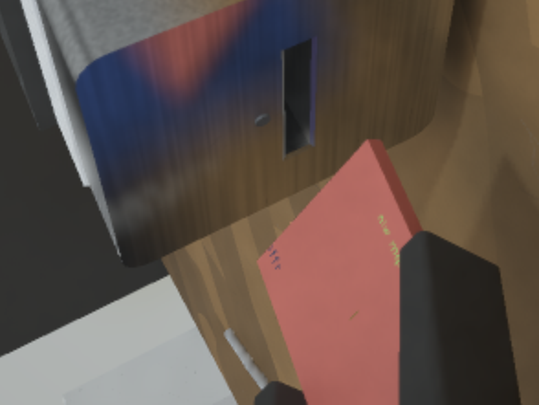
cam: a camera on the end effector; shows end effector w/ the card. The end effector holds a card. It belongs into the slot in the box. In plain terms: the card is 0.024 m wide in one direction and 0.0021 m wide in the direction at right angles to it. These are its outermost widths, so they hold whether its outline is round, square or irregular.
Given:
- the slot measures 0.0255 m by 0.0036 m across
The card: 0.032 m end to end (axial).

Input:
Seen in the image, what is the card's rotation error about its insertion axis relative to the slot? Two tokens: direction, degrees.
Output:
clockwise 35
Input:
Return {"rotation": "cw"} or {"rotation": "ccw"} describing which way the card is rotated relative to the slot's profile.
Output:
{"rotation": "cw"}
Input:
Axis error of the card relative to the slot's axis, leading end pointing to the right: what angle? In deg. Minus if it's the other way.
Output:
6
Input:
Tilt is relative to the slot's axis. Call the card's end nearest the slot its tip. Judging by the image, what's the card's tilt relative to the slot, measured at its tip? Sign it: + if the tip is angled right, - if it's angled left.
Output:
6°
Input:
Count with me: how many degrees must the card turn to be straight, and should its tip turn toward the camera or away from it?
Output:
3 degrees, toward the camera.
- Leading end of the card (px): (316, 200)
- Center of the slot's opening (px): (299, 102)
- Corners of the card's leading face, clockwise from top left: (366, 137), (380, 138), (270, 259), (256, 259)
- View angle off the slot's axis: 62 degrees
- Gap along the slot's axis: 13 mm
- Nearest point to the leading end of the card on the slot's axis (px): (347, 186)
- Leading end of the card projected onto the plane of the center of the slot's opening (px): (269, 114)
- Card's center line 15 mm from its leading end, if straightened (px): (376, 311)
